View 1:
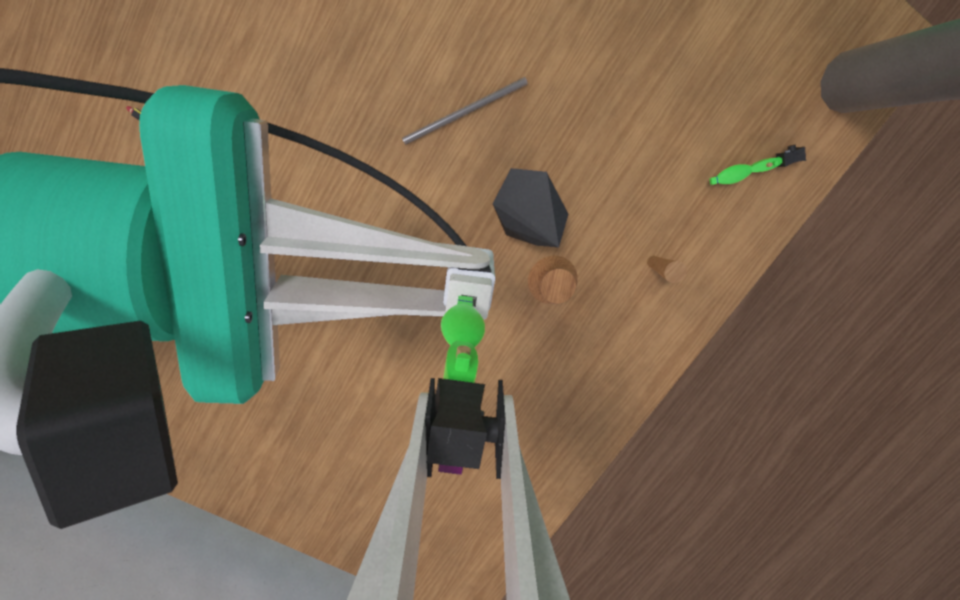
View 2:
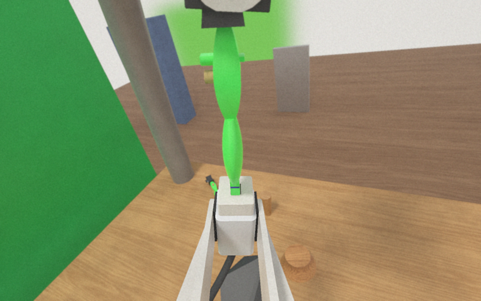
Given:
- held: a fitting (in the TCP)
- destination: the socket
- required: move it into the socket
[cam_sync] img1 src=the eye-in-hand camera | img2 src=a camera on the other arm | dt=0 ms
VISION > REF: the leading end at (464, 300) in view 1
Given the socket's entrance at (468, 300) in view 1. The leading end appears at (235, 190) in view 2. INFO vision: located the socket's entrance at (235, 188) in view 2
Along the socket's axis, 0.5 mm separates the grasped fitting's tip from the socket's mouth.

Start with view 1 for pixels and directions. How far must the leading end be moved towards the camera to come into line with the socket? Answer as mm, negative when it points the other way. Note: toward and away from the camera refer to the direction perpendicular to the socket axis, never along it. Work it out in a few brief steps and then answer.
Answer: View 1: leading end at (464, 300), socket at (468, 300)
View 2: leading end at (235, 190), socket at (235, 188)
Let g be the gap along the axis, d the offset away from view 1's camera, and s the offset to the right in view 1
s ≈ -1.6 mm
In view 1 it looks 0.0 mm out along the axis: 0.45 g + 0.9 d + 0.01 s = 0.0
In view 2 it looks -0.8 mm out along the axis: 0.69 g + 0.06 d + 0.72 s = -0.8
Solving: g = 0.5 mm, d = -0.2 mm
Answer: -0.2
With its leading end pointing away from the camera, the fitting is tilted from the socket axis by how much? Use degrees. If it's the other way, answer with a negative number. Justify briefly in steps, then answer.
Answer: Leading end at (464, 300)
50 mm back along its center line: (461, 363)
If it were straight, that would be at (460, 368)
The difference has a component of 5.5 px closer to the camera
At about 2.56 px/mm, that's 5.5 / 2.56 = 2.1 mm
Its back end leans asin(2.1 / 50) = 2° that way, so its leading end points farther from the camera
Answer: 2
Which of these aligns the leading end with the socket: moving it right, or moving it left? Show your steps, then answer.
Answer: Leading end at (464, 300), socket at (468, 300)
Gap along the axis ≈ 0.5 mm
Pushed straight in, it lands at (464, 299)
Its miss has a component of 3.8 px left
Scale that way ≈ 2.35 px/mm
Offset = 3.8 / 2.35 = 1.6 mm
Answer: Right
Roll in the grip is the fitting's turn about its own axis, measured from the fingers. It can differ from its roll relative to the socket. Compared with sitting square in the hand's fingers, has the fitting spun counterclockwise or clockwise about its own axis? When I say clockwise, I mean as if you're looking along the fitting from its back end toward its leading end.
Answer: Clockwise
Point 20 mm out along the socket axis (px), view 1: (467, 323)
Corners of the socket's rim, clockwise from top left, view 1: (461, 294), (477, 296), (475, 306), (459, 304)
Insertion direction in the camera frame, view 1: [0.01, -0.44, 0.90]
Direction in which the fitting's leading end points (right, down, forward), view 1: [0.01, -0.40, 0.92]
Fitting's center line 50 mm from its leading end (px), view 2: (228, 86)
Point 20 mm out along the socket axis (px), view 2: (235, 155)
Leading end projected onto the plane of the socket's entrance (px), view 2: (235, 191)
